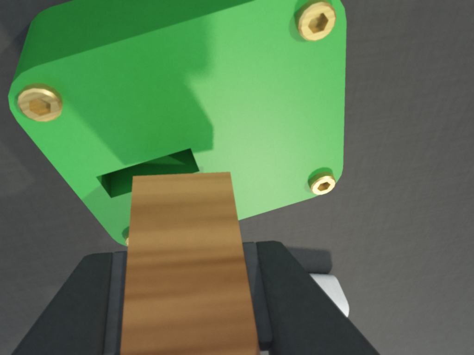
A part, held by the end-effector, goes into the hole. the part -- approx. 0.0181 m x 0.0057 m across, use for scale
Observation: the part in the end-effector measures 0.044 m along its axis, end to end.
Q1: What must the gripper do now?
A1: Tilt the part's rear end 5° to the right, pivoting on its tip. Roll it 15° anticlockwise, as seen from its rear end. Move the part 6 mm to the left and 1 mm further from the camera. Then push it straight in.
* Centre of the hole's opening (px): [149, 173]
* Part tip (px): [182, 182]
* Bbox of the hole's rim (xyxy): [95, 148, 199, 198]
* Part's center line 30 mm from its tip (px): [190, 338]
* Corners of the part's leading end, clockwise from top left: [133, 174], [230, 170], [228, 189], [136, 194]
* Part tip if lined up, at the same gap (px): [151, 191]
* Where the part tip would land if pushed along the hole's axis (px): [179, 165]
